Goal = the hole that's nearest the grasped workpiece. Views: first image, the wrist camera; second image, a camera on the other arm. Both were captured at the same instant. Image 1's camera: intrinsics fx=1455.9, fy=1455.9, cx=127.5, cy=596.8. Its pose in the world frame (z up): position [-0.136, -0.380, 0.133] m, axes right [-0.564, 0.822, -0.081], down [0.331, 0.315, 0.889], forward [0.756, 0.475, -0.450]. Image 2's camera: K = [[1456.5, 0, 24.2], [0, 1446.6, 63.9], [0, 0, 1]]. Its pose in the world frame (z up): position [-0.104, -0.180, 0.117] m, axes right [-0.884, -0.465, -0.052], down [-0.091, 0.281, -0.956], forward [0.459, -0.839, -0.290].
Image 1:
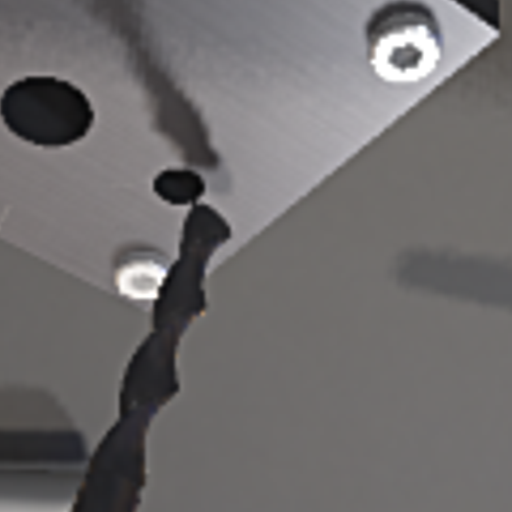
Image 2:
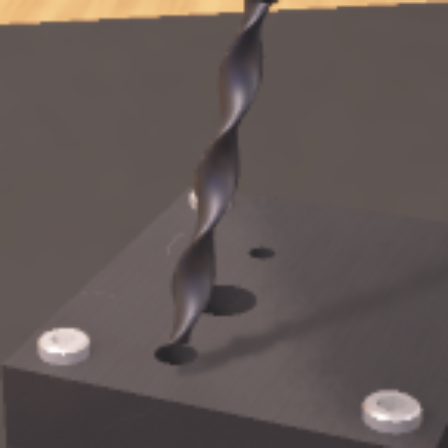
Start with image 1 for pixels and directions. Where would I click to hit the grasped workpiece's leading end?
(211, 219)
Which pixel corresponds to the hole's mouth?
(179, 186)
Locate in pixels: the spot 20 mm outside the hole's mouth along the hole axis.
(164, 354)
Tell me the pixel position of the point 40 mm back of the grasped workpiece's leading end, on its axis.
(110, 493)
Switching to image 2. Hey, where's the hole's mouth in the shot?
(176, 354)
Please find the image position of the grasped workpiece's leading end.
(179, 340)
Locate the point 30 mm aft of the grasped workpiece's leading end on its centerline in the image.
(238, 85)
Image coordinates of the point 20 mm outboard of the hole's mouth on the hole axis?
(172, 195)
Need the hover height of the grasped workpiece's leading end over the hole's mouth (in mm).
4 mm
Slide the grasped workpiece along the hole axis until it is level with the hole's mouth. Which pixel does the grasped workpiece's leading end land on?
(180, 368)
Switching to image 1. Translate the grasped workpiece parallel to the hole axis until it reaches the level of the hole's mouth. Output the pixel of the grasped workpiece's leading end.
(213, 190)
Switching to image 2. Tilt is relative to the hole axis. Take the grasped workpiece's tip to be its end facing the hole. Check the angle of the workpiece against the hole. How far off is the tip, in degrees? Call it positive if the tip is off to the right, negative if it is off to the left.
-13.9°
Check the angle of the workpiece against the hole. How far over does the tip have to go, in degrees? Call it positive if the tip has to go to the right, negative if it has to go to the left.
+13.9°
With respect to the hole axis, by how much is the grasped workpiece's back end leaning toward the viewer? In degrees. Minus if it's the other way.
-12.6
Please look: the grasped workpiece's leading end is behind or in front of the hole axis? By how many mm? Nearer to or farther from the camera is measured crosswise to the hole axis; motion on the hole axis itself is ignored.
In front, 3 mm
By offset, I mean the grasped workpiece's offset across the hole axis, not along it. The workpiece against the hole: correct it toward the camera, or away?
away
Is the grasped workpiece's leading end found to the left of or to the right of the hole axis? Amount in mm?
0 mm
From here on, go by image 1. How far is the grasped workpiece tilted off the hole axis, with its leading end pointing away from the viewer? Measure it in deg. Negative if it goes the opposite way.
16.2
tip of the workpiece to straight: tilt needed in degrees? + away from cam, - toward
-16.2°
